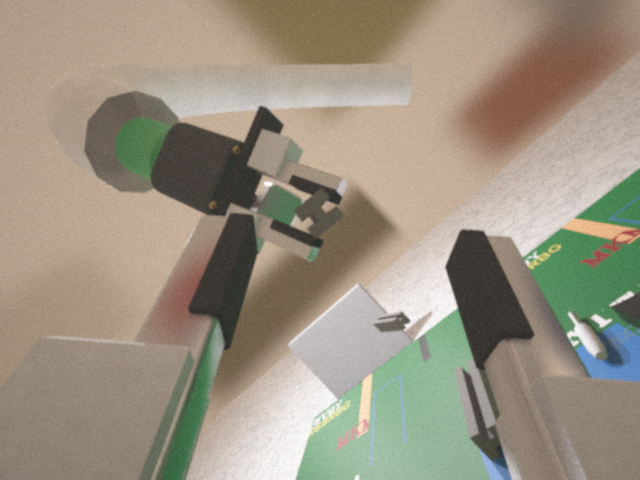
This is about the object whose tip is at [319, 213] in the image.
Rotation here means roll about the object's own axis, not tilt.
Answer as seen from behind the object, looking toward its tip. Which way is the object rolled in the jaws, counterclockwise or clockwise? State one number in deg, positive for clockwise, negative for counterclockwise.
-28
